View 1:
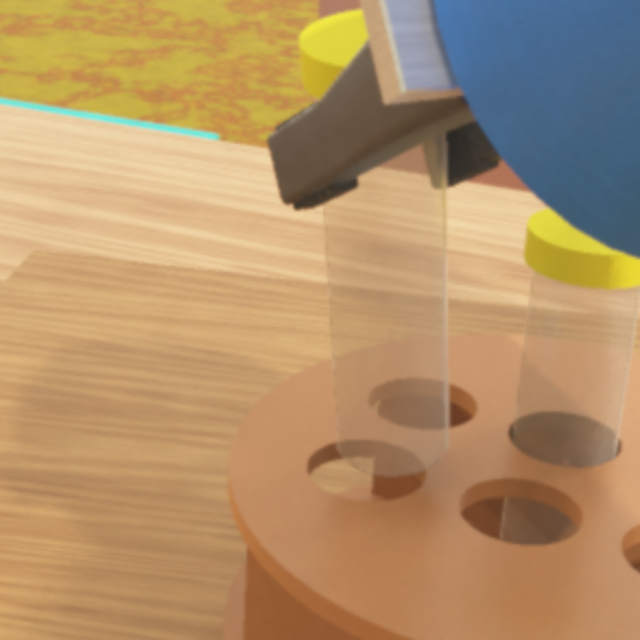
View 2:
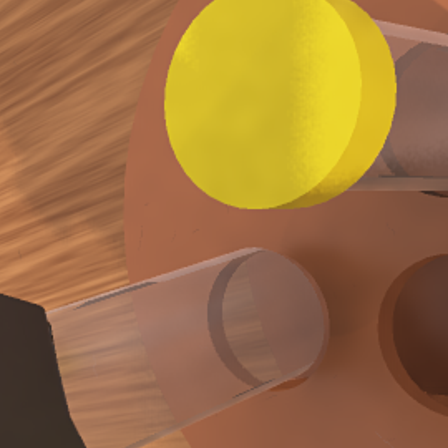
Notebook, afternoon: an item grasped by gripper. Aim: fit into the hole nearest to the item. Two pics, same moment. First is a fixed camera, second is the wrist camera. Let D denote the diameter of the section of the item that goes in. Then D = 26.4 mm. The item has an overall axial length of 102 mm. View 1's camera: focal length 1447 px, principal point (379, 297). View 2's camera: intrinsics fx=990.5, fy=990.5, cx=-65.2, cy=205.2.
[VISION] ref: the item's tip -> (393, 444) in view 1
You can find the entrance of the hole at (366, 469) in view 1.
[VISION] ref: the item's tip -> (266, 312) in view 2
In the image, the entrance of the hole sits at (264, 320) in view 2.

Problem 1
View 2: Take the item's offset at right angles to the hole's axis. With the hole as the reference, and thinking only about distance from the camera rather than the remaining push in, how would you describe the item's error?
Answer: Closer to the camera than the target
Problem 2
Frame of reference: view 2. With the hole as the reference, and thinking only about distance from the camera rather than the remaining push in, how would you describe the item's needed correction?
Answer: Further from the camera
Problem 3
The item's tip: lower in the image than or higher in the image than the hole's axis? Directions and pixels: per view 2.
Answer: Higher
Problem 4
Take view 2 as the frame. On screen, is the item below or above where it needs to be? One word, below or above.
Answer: above
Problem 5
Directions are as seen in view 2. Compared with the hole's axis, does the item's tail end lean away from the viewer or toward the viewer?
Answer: Away
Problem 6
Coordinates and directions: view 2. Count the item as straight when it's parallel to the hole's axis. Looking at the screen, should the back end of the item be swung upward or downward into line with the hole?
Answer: upward
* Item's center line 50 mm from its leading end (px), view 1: (386, 263)
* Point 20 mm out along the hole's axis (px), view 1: (372, 395)
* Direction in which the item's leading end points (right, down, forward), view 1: [0.03, 0.85, 0.53]
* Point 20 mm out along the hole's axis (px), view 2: (202, 328)
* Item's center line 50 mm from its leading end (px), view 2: (81, 383)
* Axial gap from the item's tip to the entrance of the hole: 7 mm
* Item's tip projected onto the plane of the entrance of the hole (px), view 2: (287, 310)
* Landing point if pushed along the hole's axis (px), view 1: (390, 470)
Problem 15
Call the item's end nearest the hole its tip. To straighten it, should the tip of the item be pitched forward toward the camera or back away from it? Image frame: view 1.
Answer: The tip should be pitched forward toward the camera.
